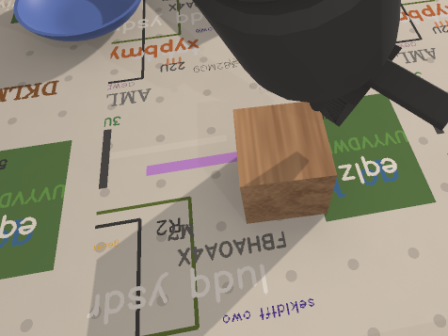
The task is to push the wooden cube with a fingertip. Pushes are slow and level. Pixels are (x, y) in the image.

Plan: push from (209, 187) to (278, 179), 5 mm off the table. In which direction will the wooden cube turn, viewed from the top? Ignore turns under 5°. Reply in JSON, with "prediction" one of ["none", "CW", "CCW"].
{"prediction": "none"}
